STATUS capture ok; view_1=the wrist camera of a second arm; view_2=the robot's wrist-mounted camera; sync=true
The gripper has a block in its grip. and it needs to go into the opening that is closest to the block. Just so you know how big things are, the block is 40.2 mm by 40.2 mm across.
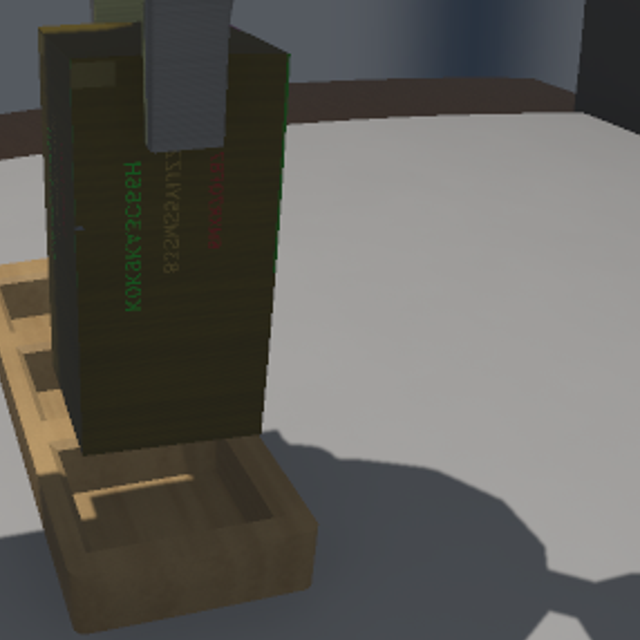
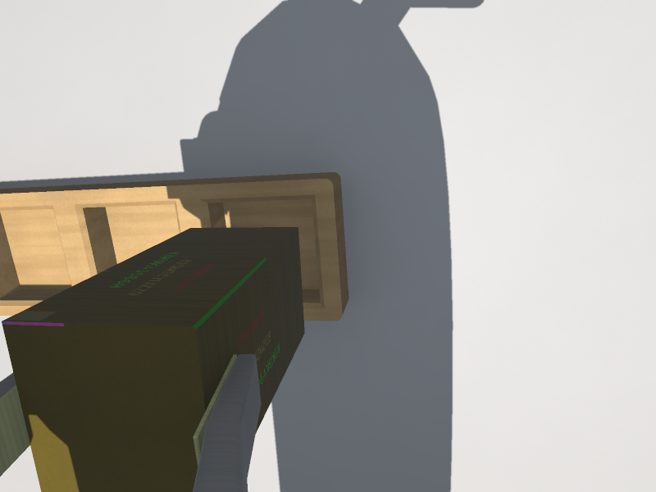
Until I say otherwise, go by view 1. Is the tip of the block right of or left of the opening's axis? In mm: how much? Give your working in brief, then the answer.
Tip at (151, 398), opening at (160, 476)
Gap along the axis ≈ 24.2 mm
Pushed straight in, it lands at (153, 482)
Its miss has a component of 7.0 px left
Scale that way ≈ 4.01 px/mm
Offset = 7.0 / 4.01 = 1.7 mm
Final answer: left, 1.7 mm
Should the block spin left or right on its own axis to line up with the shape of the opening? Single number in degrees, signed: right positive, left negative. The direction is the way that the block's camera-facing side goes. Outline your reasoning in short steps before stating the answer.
Across its tip, its midline runs from (66, 408) to (233, 389)
Matched to the opening, that would run from (66, 409) to (232, 388)
So it's rolled about 1° left
Final answer: 1
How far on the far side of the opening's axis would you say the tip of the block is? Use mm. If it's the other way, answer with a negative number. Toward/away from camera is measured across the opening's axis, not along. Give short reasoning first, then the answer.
View 1: tip at (151, 398), opening at (160, 476)
View 2: tip at (248, 280), opening at (262, 254)
Let g be the gap along the axis, d the offset away from view 1's camera, and s the offset to the right in view 1
s ≈ -1.7 mm
In view 1 it looks 18.3 mm out along the axis: 0.82 g + 0.57 d = 18.3
In view 2 it looks 3.3 mm across the axis (down is positive): -0.82 d - 0.58 s = 3.3
Solving: g = 24.3 mm, d = -2.8 mm
Final answer: -2.8
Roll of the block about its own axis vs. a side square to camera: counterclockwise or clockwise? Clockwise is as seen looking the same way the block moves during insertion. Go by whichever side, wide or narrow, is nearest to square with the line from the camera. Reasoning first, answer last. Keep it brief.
Across its tip, its midline runs from (66, 408) to (233, 389)
Square to the camera, that would run from (65, 396) to (237, 400)
So it's rolled about 15° counterclockwise
Final answer: counterclockwise
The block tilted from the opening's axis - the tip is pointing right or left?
left
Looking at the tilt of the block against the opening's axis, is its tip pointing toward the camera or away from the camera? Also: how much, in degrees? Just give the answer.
away, 1°
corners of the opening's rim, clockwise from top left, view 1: (56, 444), (216, 418), (275, 512), (92, 546)
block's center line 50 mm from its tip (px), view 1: (154, 194)
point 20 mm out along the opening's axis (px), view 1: (159, 407)
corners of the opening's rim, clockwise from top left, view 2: (205, 203), (310, 199), (319, 304), (220, 303)
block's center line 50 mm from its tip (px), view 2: (187, 341)
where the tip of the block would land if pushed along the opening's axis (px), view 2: (268, 260)
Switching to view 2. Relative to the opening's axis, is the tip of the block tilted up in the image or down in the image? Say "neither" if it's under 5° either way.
neither
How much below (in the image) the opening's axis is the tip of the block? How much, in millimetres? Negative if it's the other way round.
2.2
